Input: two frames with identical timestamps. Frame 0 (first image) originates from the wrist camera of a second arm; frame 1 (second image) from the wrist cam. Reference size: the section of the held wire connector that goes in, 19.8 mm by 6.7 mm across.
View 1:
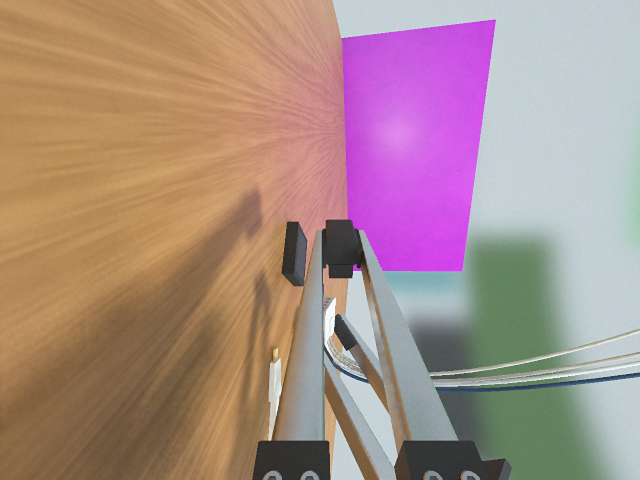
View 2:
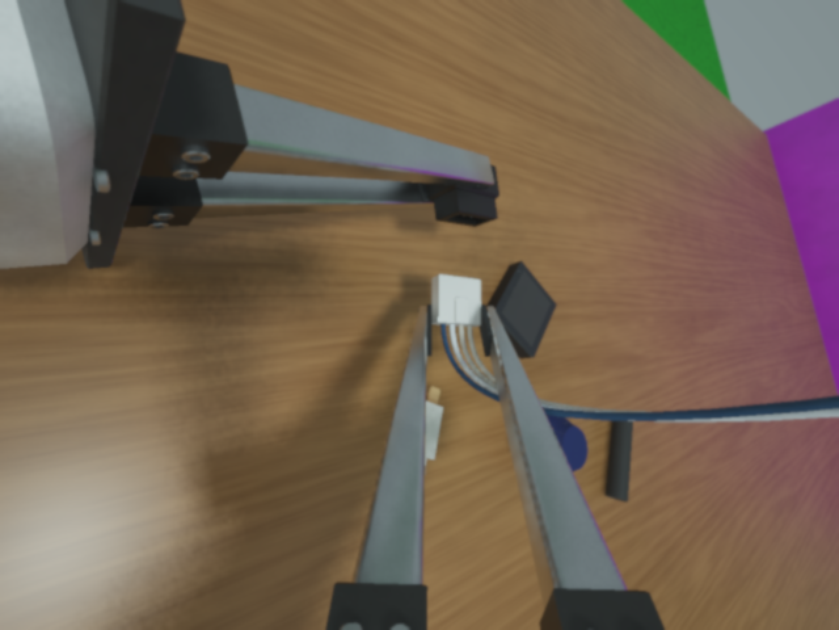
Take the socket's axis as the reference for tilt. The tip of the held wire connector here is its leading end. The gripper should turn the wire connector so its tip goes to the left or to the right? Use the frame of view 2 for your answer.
So the tip goes to the left.
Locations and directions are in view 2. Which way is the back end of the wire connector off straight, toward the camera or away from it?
Toward the camera, by 8°.
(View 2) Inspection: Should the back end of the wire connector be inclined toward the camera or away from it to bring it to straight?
The back end should be inclined 8° away from the camera.
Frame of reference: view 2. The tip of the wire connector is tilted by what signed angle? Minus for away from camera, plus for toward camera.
-8°
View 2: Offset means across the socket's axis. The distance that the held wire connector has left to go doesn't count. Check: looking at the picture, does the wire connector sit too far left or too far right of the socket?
Too far left
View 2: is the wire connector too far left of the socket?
yes
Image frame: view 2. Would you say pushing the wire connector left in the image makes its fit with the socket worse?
Yes
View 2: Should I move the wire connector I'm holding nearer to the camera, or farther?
I should move it nearer.
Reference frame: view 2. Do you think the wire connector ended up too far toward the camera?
No
